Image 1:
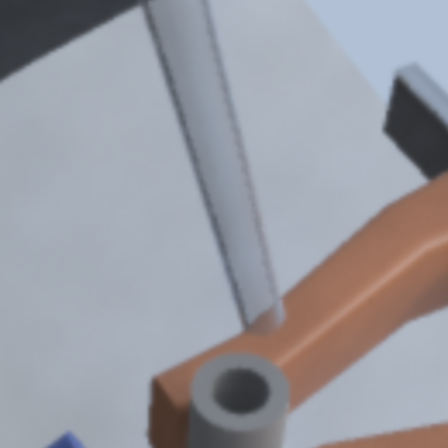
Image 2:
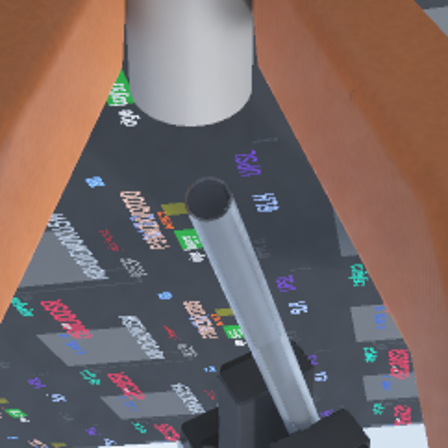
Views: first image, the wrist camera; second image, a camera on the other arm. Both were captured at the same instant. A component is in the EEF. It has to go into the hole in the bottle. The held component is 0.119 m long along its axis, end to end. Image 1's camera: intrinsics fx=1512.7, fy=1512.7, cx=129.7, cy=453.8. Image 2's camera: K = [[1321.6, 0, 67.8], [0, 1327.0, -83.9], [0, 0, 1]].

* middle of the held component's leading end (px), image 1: [262, 315]
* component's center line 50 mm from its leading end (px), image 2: [263, 330]
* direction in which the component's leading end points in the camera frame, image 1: [0.19, 0.29, 0.94]
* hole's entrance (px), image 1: [240, 390]
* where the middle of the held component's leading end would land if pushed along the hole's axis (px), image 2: [206, 89]
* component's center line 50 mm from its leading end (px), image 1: [218, 156]
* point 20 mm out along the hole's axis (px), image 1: [248, 308]
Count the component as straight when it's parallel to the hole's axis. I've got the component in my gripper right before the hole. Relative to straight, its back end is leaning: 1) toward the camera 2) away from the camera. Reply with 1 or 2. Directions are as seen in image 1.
1
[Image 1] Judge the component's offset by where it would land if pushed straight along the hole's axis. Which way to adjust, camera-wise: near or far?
Far.
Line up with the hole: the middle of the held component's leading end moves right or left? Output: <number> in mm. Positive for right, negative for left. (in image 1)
-2.1
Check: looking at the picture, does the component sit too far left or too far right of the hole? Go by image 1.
Too far right
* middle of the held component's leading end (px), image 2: [208, 199]
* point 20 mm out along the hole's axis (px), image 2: [193, 193]
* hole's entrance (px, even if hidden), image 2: [190, 84]
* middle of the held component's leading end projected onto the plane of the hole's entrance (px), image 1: [253, 397]
